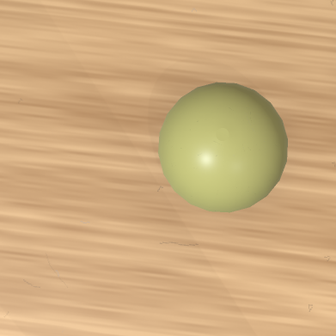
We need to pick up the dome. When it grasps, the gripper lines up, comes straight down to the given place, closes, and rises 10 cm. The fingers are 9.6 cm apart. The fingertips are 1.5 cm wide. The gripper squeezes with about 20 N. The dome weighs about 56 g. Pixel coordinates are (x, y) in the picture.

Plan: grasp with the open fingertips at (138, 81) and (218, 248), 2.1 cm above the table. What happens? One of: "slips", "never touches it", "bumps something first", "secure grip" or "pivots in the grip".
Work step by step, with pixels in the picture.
Way in: clear.
The fingers overlap it by 0.9 cm from their tips.
They meet a corner or a slope.
That's too steep for friction to hold.
Answer: slips
